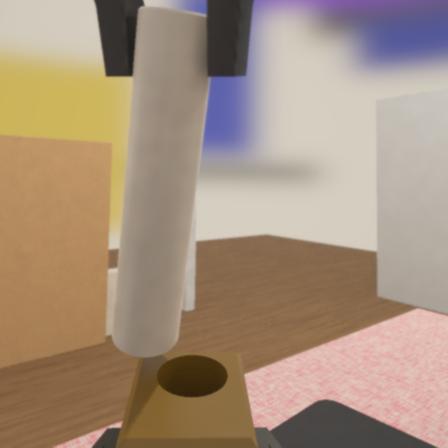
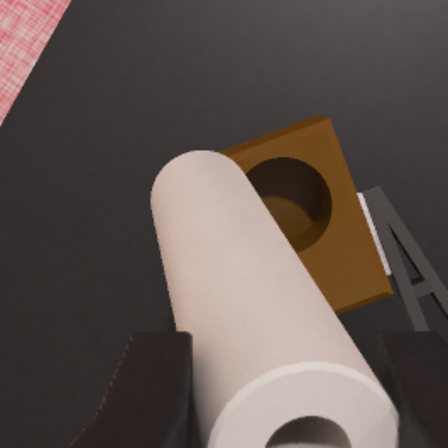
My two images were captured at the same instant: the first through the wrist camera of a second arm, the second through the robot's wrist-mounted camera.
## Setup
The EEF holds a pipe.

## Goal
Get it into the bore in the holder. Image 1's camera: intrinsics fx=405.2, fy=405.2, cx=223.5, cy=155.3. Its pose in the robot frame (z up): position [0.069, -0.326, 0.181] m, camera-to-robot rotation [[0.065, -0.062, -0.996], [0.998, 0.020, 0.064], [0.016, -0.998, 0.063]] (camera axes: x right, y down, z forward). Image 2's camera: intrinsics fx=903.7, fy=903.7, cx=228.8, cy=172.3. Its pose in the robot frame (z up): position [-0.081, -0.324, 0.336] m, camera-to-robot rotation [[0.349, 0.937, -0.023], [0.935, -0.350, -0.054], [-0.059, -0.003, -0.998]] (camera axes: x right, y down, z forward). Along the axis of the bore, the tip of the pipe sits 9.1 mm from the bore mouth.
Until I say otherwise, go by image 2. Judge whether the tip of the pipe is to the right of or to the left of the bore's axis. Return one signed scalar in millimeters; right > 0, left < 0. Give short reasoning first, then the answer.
Tip at [201, 199], bore at [282, 206]
Gap along the axis ≈ 9.1 mm
Pushed straight in, it lands at [202, 194]
Its miss has a component of 80.6 px left
Scale that way ≈ 4.1 px/mm
Offset = 80.6 / 4.1 = 19.7 mm
Answer: -19.7

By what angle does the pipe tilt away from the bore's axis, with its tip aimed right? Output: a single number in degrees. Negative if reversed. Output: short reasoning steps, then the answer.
Tip at [201, 199]
50 mm back along its center line: [231, 274]
If it were straight, that would be at [192, 236]
The difference has a component of 39.4 px right
At about 5.57 px/mm, that's 39.4 / 5.57 = 7.1 mm
Its back end leans asin(7.1 / 50) = 8° that way, so its tip points left
Answer: -8

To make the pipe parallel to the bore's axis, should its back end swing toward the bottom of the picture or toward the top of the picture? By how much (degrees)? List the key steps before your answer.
Tip at [201, 199]
50 mm back along its center line: [231, 274]
If it were straight, that would be at [192, 236]
The difference has a component of 38.9 px toward the bottom of the picture
At about 5.49 px/mm, that's 38.9 / 5.49 = 7.1 mm
Its back end leans asin(7.1 / 50) = 8° that way, so its tip points toward the top of the picture
Answer: Up, 8°

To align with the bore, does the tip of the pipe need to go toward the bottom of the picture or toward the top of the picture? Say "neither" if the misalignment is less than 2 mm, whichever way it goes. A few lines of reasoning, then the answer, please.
Tip at [201, 199], bore at [282, 206]
Gap along the axis ≈ 9.1 mm
Pushed straight in, it lands at [202, 194]
Its miss has a component of 12.1 px toward the top of the picture
Scale that way ≈ 4.07 px/mm
Offset = 12.1 / 4.07 = 3.0 mm
Answer: Down
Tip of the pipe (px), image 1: [145, 333]
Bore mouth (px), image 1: [192, 374]
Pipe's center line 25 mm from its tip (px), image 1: [152, 271]
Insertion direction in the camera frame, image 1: [-0.04, 1.00, 0.06]
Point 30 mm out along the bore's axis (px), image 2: [291, 226]
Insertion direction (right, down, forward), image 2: [0.00, -0.10, 0.99]
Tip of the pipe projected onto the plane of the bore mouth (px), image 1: [144, 358]

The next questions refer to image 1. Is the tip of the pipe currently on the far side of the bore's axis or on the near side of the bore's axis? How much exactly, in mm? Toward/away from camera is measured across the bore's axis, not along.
Far side, 10.7 mm

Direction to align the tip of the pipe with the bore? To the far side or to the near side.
Near side
